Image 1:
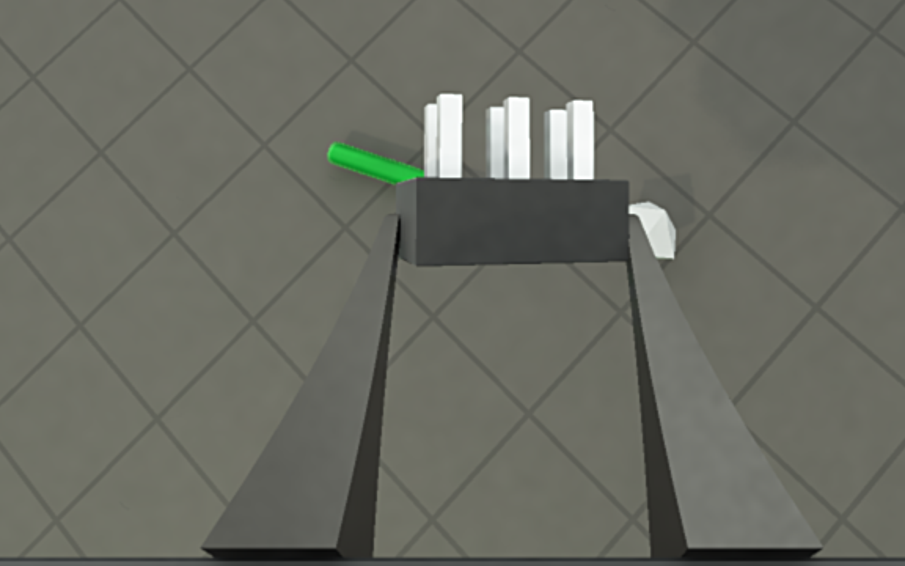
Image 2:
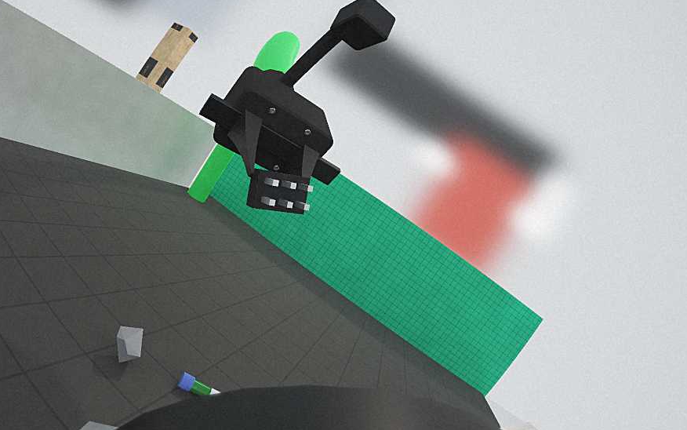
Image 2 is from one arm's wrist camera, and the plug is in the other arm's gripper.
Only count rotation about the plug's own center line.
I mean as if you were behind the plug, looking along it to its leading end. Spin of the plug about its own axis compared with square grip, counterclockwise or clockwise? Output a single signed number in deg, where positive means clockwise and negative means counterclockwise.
16.9
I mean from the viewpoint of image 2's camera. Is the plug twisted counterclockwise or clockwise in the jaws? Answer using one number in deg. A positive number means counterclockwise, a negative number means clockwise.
16.9
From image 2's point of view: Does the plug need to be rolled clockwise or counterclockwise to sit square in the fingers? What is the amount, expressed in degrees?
16.9° clockwise
